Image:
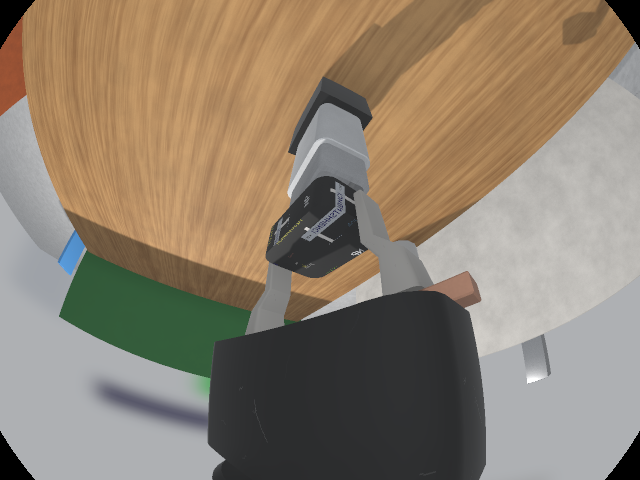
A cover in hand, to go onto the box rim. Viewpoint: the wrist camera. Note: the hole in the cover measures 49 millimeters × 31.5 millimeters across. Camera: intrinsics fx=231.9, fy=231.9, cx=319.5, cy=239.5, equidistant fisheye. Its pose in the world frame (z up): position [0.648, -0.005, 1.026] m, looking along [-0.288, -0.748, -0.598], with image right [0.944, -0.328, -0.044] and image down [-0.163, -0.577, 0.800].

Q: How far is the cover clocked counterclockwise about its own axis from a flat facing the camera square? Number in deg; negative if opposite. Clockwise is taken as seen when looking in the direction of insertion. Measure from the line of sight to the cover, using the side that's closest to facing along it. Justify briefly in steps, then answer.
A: Across its leading end, its midline runs from [290, 205] to [346, 234]
Square to the camera, that would run from [285, 219] to [355, 223]
So it's rolled about 34° clockwise
So: -34

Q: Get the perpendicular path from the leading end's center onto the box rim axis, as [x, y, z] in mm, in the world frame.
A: [1.6, -1.8, 0.0]

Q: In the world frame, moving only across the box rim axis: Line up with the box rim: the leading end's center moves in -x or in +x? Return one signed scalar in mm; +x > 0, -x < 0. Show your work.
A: Move right ≈ 2.2 mm, along [0.94, -0.35, 0.00]
Move away from the camera ≈ 1.1 mm, along [-0.35, -0.94, 0.00]
x: 2.2 × 0.94 + 1.1 × -0.35 = 1.7 mm
So: +1.7

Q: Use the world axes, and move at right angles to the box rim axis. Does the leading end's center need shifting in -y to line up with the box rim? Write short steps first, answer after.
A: Move right ≈ 2.2 mm, along [0.94, -0.35, 0.00]
Move away from the camera ≈ 1.1 mm, along [-0.35, -0.94, 0.00]
y: 2.2 × -0.35 + 1.1 × -0.94 = -1.8 mm
So: Yes

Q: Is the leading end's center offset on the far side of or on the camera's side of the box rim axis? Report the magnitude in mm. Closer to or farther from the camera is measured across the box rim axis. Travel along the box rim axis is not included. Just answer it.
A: Camera's side, 1.1 mm

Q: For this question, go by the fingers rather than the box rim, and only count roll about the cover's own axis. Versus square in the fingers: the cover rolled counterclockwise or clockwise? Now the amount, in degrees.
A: Counterclockwise, 8°

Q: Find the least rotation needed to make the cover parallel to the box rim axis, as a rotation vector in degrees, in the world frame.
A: [0, 0, 0]

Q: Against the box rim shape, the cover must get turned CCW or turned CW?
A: CCW
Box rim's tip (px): [325, 205]
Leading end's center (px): [320, 221]
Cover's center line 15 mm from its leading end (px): [319, 245]
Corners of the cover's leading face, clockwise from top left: [323, 169], [382, 208], [318, 255], [266, 232]
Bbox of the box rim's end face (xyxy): [285, 162, 372, 236]
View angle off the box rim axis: 45°
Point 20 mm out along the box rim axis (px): [324, 233]
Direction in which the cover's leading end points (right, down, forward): [0.04, -0.80, 0.60]
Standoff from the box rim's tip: 12.9 mm
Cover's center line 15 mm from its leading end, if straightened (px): [319, 245]
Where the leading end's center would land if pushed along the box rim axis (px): [321, 203]
